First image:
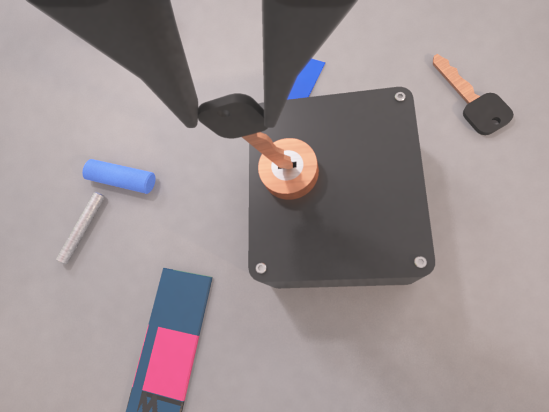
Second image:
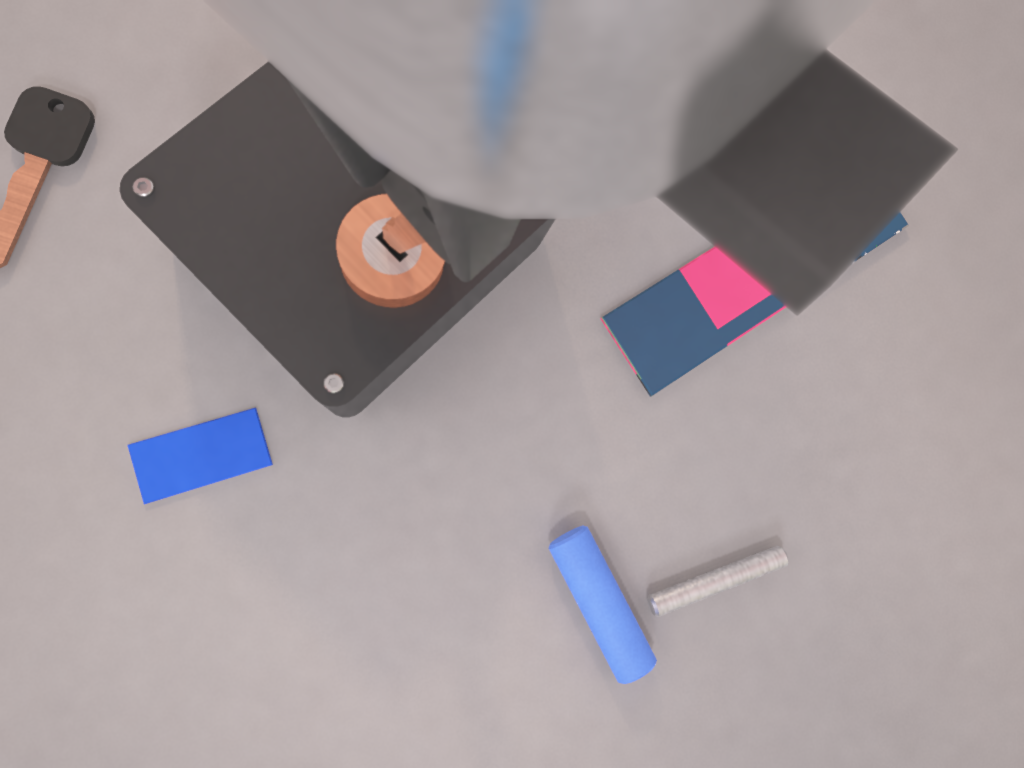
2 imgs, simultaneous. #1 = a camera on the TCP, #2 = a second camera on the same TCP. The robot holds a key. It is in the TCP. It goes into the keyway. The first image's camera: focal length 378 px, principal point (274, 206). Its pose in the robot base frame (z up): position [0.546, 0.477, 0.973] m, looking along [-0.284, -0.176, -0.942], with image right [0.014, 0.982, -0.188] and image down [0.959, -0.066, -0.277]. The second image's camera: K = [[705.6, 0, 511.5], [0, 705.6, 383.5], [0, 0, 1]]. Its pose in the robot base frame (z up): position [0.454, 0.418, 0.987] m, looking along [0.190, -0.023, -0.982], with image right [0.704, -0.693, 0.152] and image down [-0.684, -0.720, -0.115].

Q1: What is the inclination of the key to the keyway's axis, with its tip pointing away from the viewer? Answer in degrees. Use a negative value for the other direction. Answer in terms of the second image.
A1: 12.9

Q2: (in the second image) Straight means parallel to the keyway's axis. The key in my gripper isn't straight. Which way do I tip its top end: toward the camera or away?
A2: Away from the camera.
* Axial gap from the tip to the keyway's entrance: 0 mm
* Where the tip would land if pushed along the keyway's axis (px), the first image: (290, 166)
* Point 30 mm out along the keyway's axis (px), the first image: (273, 131)
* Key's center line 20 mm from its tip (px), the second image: (406, 229)

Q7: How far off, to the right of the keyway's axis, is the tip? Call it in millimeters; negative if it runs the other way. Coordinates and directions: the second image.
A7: 0
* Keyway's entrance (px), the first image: (287, 165)
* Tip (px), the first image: (290, 166)
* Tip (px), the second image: (390, 239)
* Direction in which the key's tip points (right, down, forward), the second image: [-0.32, -0.10, 0.94]

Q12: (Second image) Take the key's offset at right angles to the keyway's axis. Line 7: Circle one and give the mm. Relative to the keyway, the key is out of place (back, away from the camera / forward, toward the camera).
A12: Back, away from the camera, 1 mm

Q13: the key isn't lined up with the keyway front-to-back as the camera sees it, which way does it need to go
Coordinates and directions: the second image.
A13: forward, toward the camera
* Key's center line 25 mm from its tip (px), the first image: (260, 140)
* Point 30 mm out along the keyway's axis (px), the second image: (389, 195)
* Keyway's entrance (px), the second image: (391, 246)

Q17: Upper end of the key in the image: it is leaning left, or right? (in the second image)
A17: right

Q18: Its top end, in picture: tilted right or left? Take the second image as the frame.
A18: right
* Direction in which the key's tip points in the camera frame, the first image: [0.45, 0.27, 0.85]
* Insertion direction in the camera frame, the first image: [0.19, 0.28, 0.94]
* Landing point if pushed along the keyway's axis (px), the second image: (390, 239)
